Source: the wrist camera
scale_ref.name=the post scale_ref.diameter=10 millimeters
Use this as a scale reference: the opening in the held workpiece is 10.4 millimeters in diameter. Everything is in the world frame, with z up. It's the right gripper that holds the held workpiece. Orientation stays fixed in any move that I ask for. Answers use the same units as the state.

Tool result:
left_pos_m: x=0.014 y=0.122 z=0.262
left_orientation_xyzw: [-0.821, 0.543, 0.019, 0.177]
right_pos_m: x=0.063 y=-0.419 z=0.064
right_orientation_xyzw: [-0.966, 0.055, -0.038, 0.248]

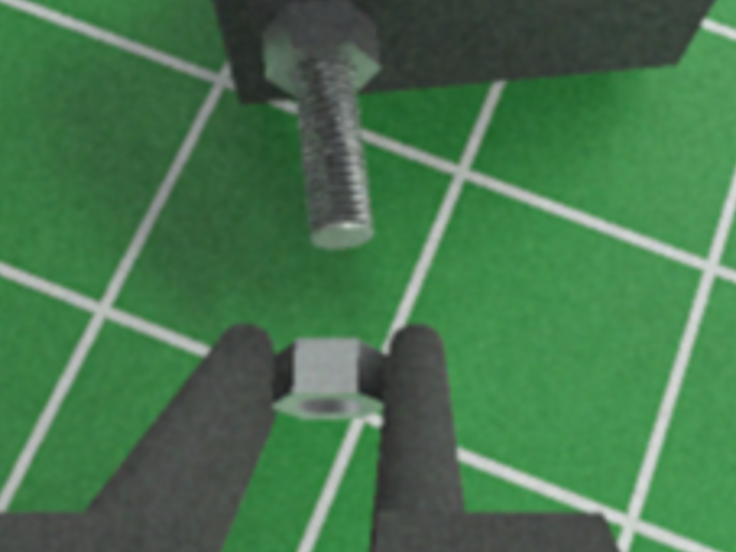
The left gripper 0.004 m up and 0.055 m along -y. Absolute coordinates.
x=0.014 y=0.067 z=0.266
